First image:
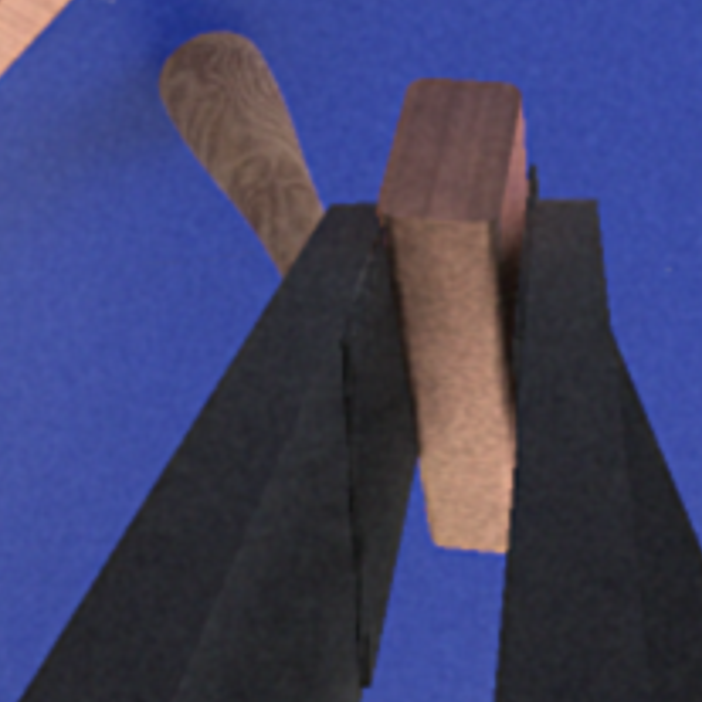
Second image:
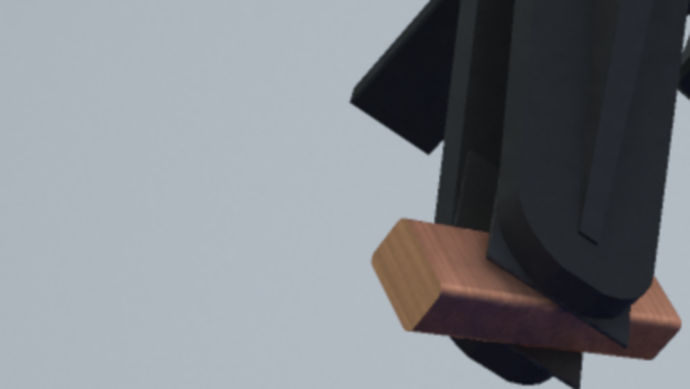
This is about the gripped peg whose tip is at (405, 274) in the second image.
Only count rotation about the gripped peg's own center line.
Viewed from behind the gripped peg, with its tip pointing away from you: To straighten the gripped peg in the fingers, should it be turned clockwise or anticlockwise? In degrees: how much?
7 deg anticlockwise
